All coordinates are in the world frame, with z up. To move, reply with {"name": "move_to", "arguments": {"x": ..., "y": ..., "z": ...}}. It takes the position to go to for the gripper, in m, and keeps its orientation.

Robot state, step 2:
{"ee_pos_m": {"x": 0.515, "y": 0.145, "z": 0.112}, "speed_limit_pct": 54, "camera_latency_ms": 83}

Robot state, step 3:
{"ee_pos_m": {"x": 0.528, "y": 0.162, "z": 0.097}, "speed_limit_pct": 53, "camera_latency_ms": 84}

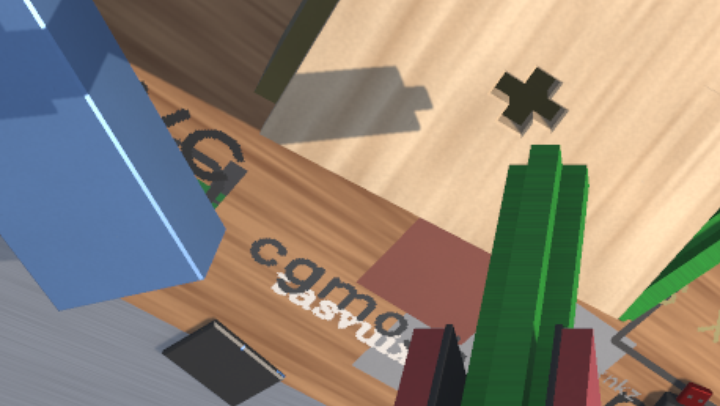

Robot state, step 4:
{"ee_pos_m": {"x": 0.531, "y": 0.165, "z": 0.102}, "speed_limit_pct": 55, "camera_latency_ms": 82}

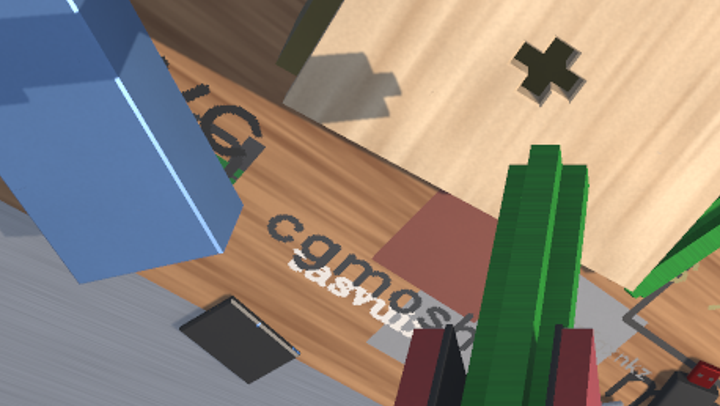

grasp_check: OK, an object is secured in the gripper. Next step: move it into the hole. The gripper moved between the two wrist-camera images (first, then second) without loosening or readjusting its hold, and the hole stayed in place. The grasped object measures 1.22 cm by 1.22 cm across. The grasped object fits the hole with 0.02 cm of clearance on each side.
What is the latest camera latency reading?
82 ms
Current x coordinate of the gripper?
0.531 m
